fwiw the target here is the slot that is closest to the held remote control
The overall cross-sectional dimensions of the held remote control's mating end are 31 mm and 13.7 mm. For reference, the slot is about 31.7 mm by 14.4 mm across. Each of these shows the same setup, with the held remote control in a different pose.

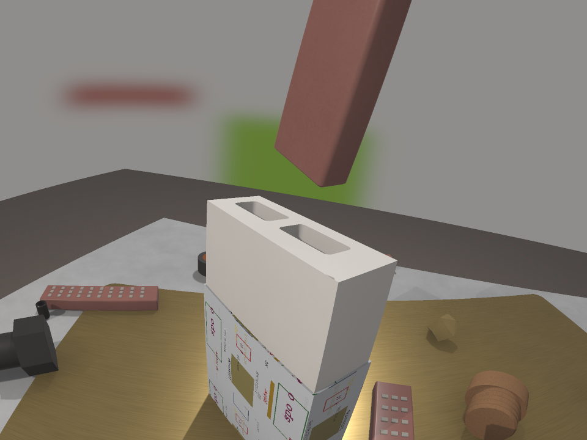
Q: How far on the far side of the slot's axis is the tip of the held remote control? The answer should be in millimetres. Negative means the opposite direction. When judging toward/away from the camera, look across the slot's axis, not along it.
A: -5
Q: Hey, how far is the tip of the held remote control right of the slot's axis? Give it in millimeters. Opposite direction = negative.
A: -6

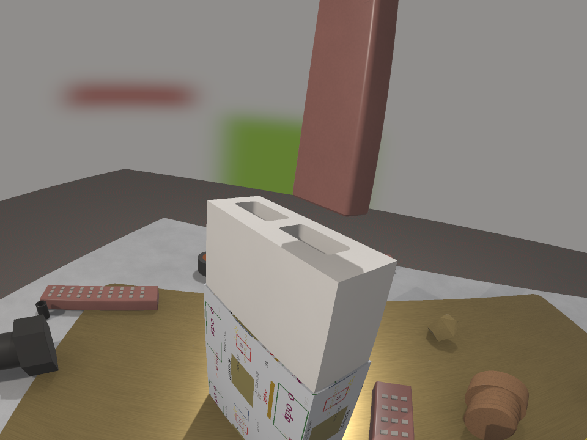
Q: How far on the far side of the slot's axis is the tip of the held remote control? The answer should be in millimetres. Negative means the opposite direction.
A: -4
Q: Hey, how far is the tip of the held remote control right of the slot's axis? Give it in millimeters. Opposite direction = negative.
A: 4

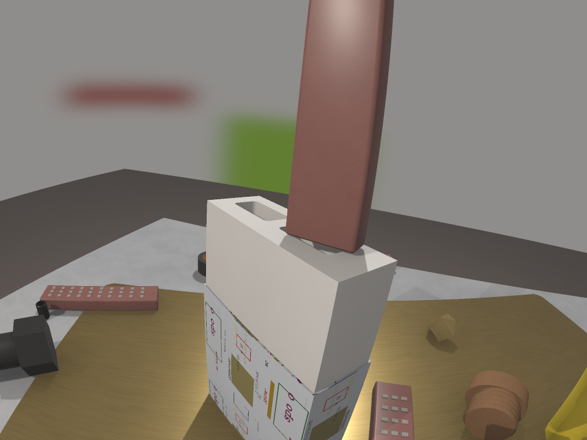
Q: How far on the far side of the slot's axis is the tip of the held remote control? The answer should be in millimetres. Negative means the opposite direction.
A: -3
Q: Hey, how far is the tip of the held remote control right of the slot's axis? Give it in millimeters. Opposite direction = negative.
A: 5

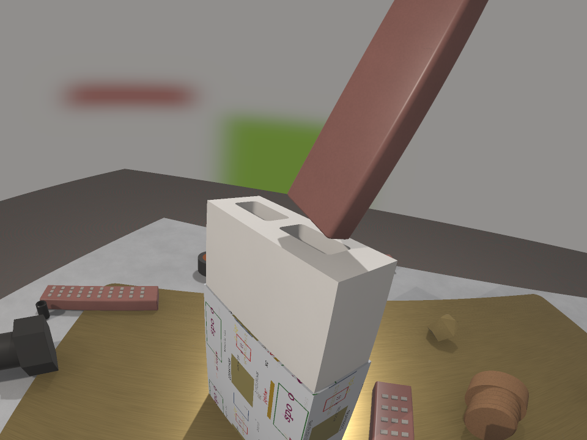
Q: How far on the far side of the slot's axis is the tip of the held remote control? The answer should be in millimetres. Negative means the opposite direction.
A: 0
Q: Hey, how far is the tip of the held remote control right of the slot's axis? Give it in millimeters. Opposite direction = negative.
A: 0

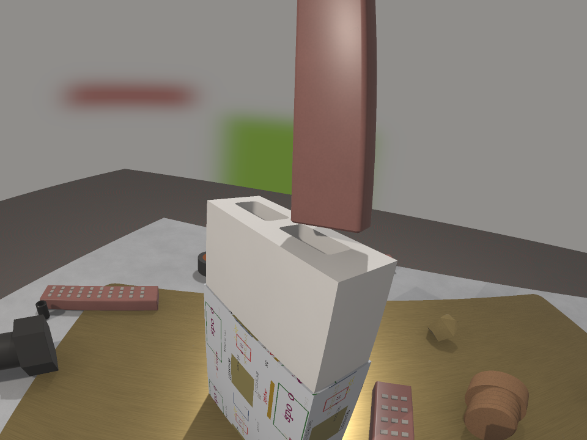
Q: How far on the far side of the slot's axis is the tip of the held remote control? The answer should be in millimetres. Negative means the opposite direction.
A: -2
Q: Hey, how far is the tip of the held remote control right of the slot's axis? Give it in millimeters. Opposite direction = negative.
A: 6

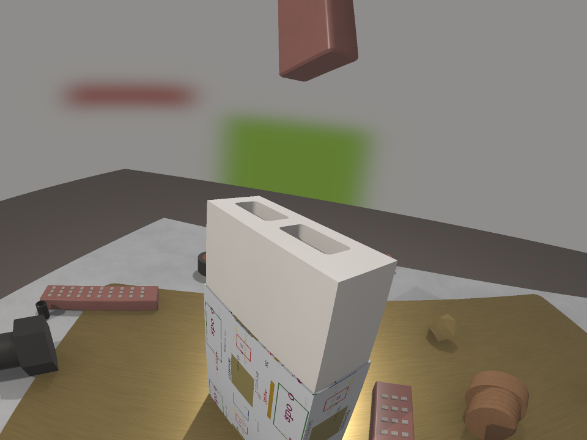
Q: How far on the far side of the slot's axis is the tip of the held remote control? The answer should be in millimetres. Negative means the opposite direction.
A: -7
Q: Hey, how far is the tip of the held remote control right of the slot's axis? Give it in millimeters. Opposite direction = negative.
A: -7

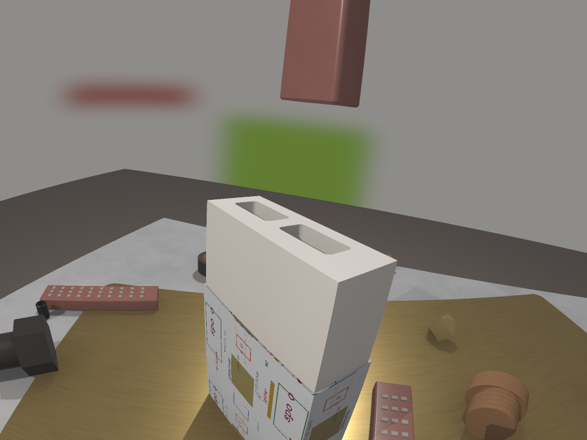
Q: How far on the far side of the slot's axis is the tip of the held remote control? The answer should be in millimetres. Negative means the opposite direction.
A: -5
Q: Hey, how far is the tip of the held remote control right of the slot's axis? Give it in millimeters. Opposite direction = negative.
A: -5

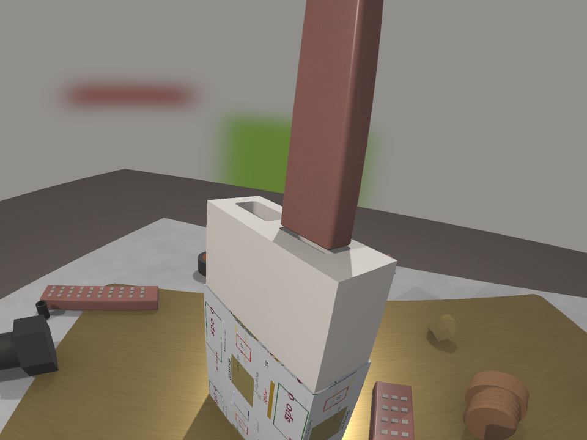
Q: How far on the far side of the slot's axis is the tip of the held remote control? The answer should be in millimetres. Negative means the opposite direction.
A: 0
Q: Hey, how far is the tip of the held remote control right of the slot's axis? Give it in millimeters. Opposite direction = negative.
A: 0
